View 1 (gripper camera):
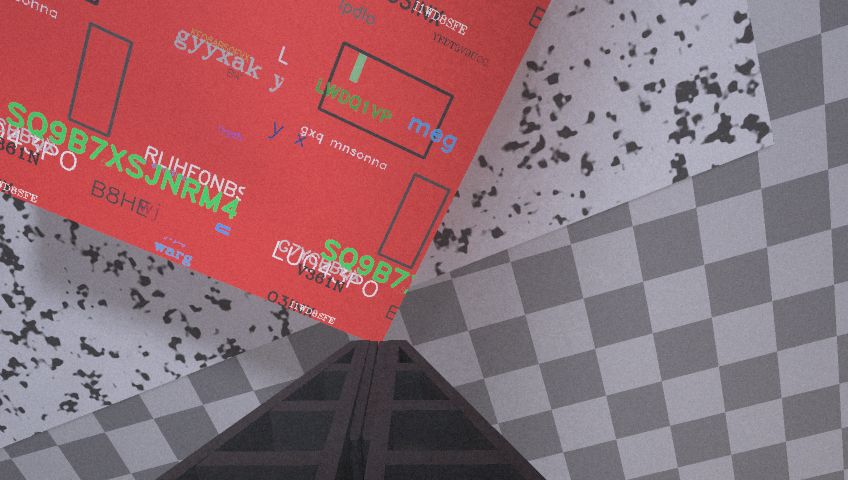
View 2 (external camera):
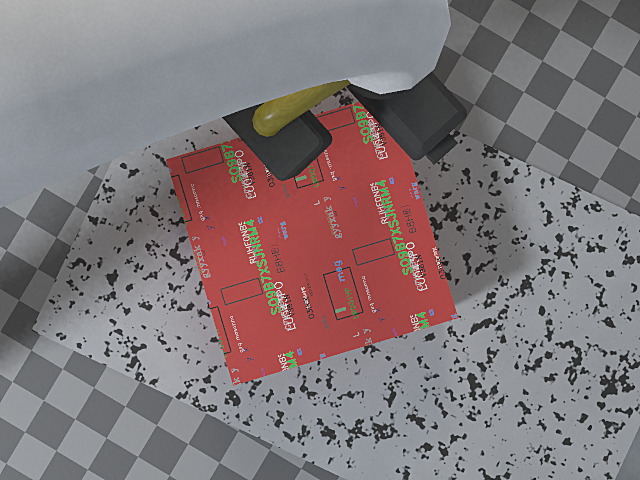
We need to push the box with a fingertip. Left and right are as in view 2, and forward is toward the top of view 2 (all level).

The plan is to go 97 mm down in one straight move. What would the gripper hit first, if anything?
The box
